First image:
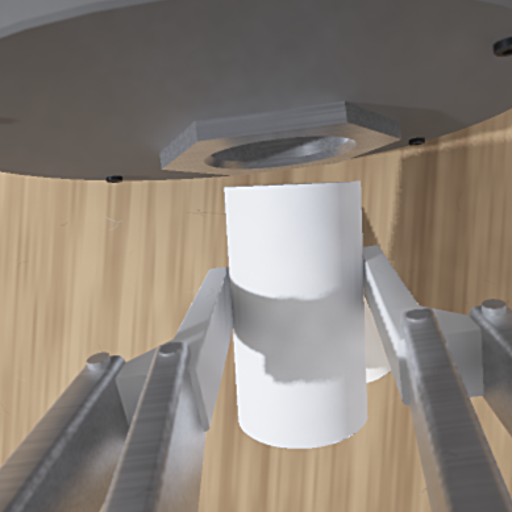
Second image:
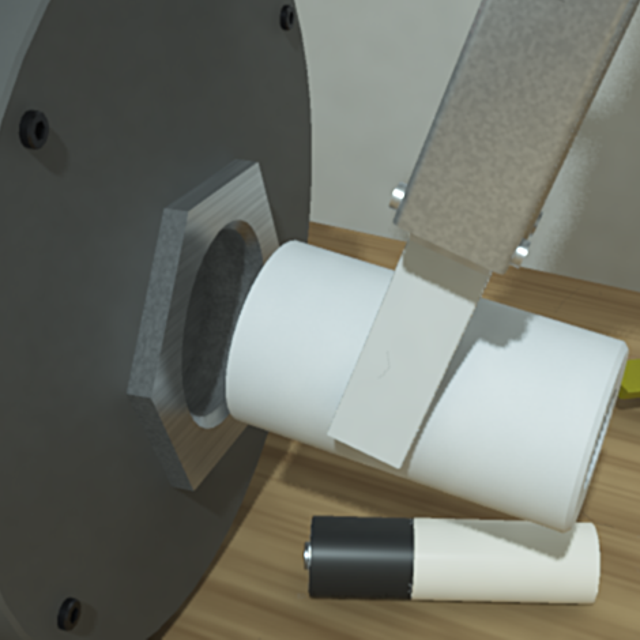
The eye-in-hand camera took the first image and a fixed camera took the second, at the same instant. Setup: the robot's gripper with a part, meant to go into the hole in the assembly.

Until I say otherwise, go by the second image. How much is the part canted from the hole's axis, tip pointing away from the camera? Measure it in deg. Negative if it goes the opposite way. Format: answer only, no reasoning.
+1

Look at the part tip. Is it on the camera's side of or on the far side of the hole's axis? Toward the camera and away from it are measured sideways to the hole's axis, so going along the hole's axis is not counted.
far side

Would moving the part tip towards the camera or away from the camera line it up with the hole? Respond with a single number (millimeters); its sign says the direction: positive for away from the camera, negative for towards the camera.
-2.7
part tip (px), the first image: (292, 184)
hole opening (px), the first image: (280, 154)
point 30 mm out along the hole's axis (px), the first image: (292, 258)
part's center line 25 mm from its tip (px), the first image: (296, 269)
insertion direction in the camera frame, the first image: [-0.12, -0.99, 0.00]
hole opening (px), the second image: (226, 324)
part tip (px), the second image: (270, 331)
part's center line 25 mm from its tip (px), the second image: (381, 367)
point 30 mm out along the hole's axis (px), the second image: (365, 347)
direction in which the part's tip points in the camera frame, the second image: [-0.93, -0.29, 0.21]
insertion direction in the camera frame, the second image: [-0.97, -0.15, 0.20]
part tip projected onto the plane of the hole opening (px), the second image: (231, 324)
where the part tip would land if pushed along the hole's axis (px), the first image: (289, 154)
